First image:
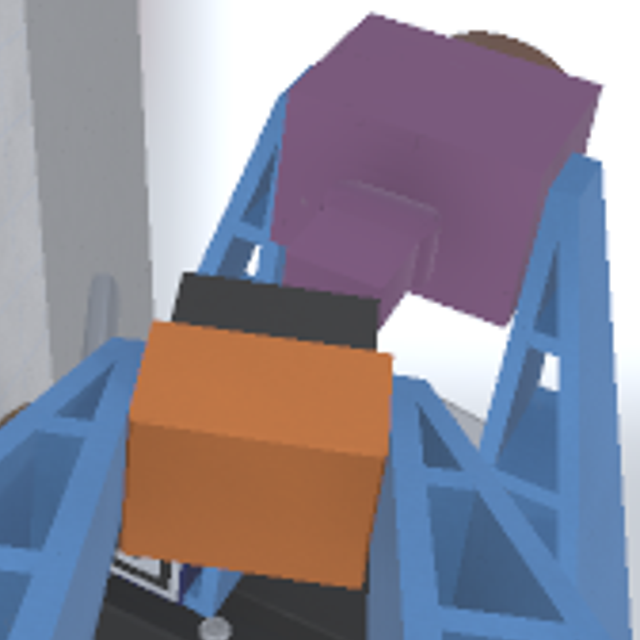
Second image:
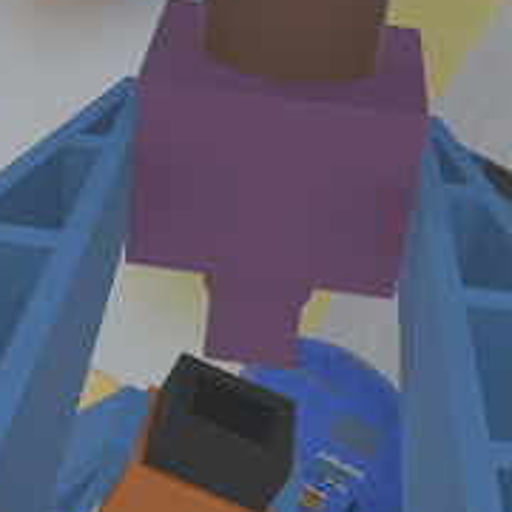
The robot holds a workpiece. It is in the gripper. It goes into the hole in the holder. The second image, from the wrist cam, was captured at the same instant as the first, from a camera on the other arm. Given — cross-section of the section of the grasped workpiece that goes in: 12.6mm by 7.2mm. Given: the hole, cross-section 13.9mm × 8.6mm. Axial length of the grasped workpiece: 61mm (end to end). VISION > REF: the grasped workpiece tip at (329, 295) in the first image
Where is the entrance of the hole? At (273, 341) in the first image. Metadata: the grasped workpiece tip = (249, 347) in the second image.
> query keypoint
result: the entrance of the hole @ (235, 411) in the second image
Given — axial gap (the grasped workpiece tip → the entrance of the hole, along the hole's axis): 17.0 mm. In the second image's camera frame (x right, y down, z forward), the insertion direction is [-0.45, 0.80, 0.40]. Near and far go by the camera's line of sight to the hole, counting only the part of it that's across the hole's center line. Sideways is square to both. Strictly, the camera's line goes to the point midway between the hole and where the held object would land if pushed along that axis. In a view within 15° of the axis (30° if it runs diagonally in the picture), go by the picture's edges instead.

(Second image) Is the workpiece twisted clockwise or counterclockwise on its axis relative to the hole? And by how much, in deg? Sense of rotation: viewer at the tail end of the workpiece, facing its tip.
0°

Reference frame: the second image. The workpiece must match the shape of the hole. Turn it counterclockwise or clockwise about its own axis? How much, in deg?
0°

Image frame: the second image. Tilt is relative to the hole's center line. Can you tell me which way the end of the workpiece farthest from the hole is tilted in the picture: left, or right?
Left

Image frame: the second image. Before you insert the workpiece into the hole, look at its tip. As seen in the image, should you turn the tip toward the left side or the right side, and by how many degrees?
The left side, 19 degrees

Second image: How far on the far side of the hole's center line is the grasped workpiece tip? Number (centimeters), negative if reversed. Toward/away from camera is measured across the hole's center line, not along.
-0.74

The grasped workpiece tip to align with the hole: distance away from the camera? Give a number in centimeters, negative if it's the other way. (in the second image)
0.74
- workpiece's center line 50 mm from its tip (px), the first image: (474, 114)
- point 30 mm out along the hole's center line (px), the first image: (298, 183)
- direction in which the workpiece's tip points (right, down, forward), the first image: [-0.44, 0.47, -0.76]
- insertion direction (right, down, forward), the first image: [-0.10, 0.57, -0.81]
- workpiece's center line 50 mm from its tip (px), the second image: (290, 34)
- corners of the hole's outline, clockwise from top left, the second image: (198, 373), (277, 408), (273, 449), (191, 413)
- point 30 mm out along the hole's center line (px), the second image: (327, 271)
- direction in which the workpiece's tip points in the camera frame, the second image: [-0.11, 0.90, 0.43]
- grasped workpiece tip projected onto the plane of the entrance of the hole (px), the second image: (198, 426)
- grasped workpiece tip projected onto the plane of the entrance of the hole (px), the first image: (318, 392)
